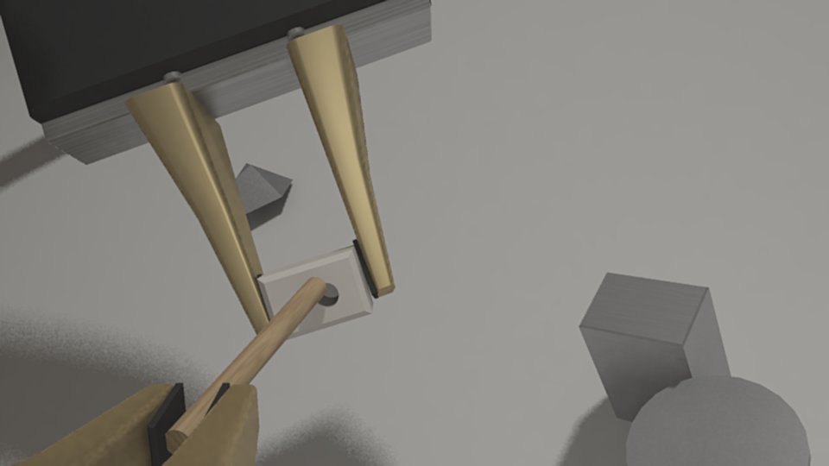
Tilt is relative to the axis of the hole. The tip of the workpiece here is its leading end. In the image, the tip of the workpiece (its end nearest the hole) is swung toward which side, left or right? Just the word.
right

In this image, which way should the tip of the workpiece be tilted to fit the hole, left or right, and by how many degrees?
Left, 16 degrees

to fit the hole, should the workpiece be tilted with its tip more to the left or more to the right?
left

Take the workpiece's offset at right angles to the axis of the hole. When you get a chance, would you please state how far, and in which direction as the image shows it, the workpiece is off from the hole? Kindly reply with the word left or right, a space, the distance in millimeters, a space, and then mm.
left 2.2 mm

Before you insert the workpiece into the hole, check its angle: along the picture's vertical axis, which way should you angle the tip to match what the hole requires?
Down

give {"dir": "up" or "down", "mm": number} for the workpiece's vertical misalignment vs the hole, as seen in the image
{"dir": "up", "mm": 2.2}
